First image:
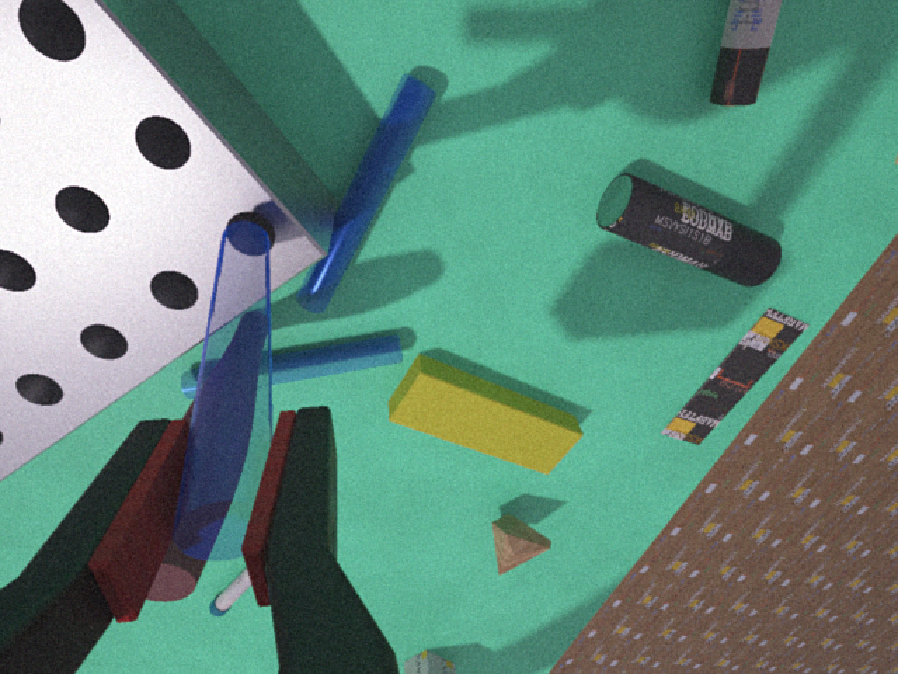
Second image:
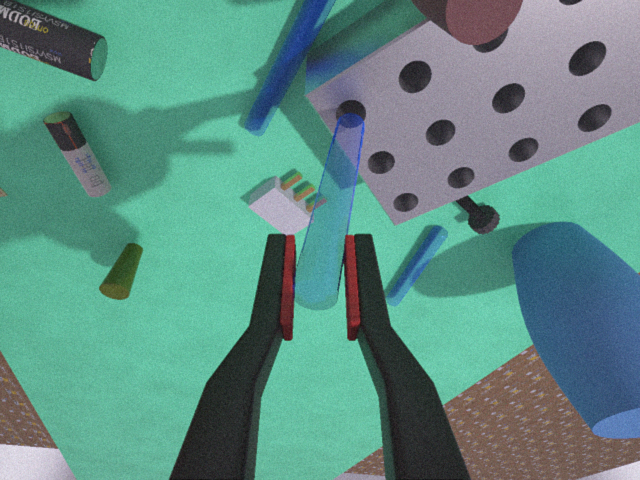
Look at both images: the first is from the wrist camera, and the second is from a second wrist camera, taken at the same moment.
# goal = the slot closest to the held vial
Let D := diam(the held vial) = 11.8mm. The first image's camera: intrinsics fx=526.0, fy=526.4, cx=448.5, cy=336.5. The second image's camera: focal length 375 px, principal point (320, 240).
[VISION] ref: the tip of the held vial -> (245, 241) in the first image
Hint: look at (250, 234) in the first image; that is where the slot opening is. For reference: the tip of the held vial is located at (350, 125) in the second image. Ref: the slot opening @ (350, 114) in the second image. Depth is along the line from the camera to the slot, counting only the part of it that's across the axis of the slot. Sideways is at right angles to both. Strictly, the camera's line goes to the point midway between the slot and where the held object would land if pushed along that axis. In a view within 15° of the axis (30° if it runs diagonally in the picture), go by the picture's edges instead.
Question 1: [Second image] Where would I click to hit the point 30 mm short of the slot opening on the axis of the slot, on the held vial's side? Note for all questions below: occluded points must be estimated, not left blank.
(355, 154)
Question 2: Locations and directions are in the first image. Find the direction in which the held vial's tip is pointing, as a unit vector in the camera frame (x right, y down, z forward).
[-0.27, -0.56, 0.78]
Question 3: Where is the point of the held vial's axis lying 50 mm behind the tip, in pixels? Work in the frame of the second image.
(334, 200)
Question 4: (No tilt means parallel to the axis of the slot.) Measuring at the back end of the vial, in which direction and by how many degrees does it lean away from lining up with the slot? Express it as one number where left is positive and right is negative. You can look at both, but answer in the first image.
-8.7°
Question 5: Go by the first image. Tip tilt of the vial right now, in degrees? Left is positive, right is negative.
+8.7°
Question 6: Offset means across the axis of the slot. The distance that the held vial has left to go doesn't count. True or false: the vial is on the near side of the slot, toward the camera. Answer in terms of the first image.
True
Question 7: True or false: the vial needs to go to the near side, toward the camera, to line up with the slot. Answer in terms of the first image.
False
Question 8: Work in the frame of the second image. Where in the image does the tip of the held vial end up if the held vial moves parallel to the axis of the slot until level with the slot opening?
(349, 116)
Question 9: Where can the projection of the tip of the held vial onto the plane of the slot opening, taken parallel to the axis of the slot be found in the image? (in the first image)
(251, 230)
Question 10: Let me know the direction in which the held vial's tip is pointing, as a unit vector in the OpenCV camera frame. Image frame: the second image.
[0.16, -0.69, 0.71]
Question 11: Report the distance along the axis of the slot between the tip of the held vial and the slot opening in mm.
7.4 mm
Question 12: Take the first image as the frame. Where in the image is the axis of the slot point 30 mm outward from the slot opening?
(224, 286)
